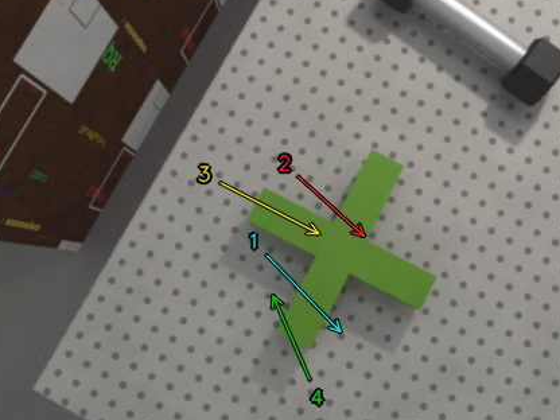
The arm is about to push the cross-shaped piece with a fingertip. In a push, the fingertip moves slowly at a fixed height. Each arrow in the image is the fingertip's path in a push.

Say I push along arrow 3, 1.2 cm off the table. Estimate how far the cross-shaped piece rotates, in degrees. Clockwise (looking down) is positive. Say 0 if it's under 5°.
0

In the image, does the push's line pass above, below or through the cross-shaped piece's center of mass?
Through it

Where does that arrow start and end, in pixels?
From (220, 182) to (318, 233)
